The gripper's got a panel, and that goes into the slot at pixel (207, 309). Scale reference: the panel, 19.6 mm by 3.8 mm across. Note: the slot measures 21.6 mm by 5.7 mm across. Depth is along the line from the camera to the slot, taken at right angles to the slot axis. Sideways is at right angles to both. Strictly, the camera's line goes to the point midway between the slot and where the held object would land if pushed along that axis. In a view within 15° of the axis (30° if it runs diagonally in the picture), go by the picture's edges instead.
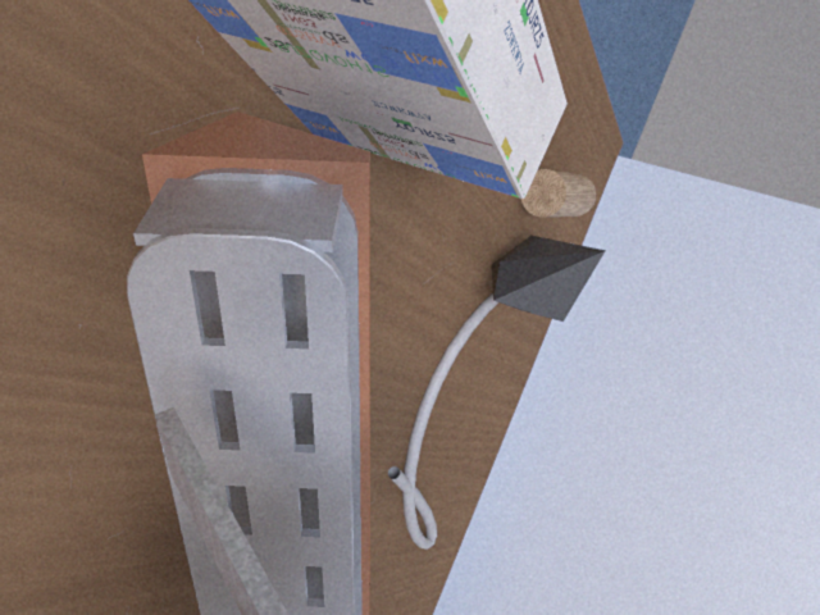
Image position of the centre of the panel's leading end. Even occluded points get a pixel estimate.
(171, 442)

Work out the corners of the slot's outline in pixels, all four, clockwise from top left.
(189, 270), (214, 271), (225, 346), (201, 345)

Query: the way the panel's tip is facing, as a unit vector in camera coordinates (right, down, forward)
[-0.55, -0.57, 0.61]

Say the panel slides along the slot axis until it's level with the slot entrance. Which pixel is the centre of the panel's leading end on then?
(210, 337)

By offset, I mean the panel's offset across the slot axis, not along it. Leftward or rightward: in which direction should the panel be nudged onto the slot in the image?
Leftward

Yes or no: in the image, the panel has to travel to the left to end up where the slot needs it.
Yes

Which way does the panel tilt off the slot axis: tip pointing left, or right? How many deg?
left, 34°

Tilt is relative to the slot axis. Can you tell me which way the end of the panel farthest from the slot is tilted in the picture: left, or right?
Right

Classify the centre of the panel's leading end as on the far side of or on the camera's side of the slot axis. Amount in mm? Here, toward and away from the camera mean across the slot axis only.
far side, 7.8 mm
